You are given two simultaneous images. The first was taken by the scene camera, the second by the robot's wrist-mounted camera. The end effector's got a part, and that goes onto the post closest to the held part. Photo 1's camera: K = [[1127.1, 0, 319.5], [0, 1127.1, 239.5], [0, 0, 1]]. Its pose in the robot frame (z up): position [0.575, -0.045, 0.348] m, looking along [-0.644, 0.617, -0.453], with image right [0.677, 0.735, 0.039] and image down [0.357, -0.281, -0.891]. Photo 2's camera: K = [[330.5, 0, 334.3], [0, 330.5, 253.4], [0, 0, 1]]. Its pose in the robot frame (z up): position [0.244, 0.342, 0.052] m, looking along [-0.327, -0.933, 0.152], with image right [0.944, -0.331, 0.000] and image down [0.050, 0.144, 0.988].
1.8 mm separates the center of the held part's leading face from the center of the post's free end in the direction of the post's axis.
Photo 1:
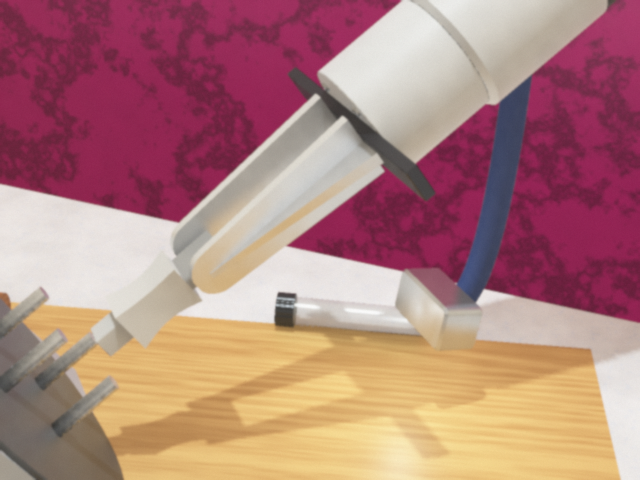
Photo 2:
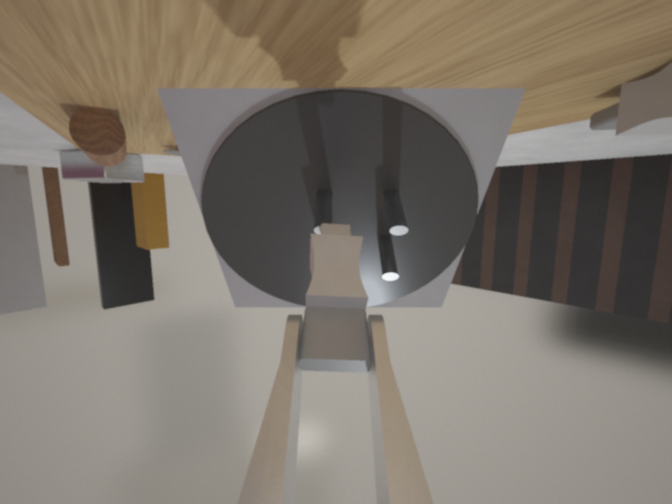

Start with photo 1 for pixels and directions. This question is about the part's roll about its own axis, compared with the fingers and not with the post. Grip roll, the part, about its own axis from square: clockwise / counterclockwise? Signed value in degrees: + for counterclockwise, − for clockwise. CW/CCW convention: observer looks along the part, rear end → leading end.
-4
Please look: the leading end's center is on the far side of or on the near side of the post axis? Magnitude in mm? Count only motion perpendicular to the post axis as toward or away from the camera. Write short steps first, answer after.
Photo 1: leading end at (100, 342), post at (93, 338)
Photo 2: leading end at (335, 232), post at (323, 230)
Let g be the gap along the axis, d the offset away from photo 1's camera, and s the offset downward in photo 1
s ≈ 3.5 mm
In photo 1 it looks 0.9 mm out along the axis: 0.98 g + 0.17 d = 0.9
In photo 2 it looks 6.0 mm across the axis (right is positive): -0.87 d + 0.49 s = 6.0
Solving: g = 1.8 mm, d = -4.9 mm
Answer: 4.9 mm to the near side
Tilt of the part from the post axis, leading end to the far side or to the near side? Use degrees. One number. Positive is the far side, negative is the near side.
0
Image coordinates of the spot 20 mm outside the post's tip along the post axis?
(127, 310)
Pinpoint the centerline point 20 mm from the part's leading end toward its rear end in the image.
(134, 314)
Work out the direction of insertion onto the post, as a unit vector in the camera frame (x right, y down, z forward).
[-0.76, 0.64, -0.03]
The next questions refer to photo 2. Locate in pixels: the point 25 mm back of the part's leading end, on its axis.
(335, 269)
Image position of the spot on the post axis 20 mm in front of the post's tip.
(322, 259)
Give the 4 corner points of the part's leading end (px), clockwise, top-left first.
(321, 222), (350, 224), (348, 241), (320, 239)
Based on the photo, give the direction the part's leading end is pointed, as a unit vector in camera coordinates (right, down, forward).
[0.00, -0.70, 0.71]
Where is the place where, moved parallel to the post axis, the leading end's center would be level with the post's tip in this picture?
(335, 230)
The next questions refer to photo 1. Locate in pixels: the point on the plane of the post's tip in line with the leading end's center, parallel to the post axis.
(97, 345)
